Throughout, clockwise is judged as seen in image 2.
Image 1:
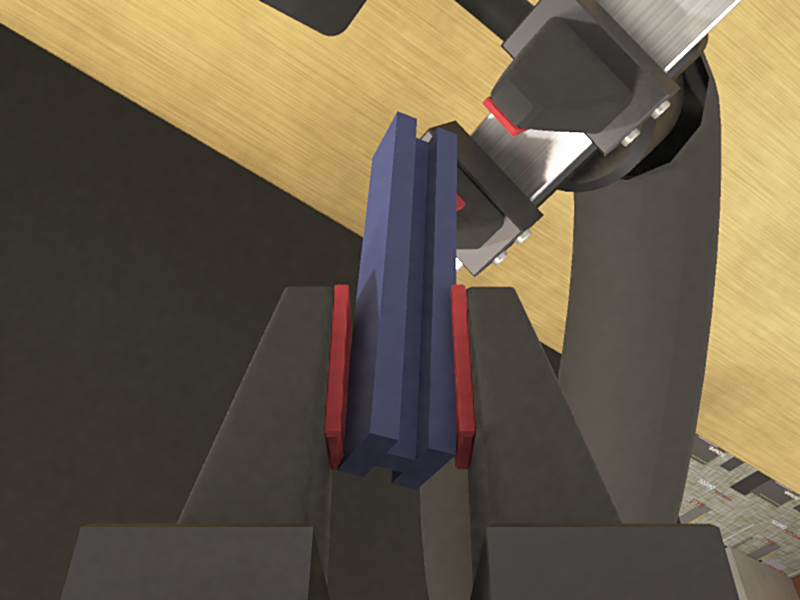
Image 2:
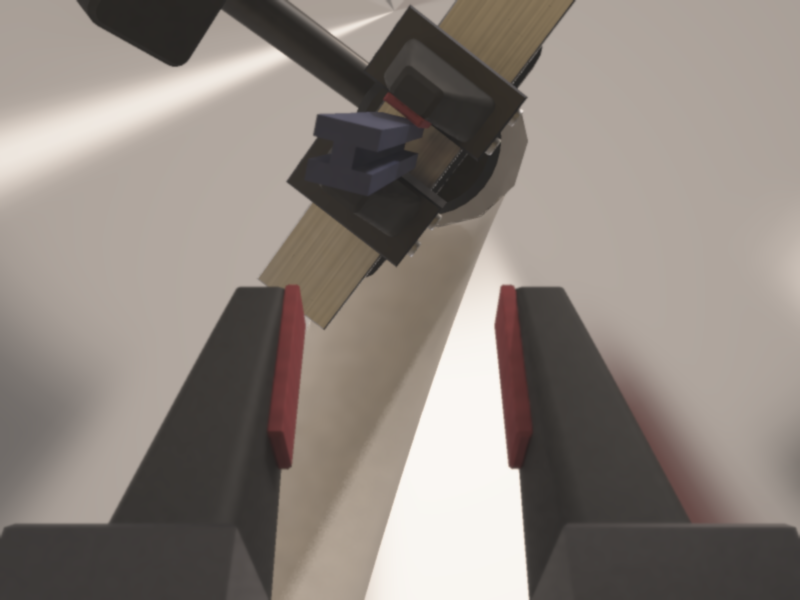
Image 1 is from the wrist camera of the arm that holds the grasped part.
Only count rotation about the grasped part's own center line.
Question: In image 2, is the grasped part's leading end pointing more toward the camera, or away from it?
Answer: Toward
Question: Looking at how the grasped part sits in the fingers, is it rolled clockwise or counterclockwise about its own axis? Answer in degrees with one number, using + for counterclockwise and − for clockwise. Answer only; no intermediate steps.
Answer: 24
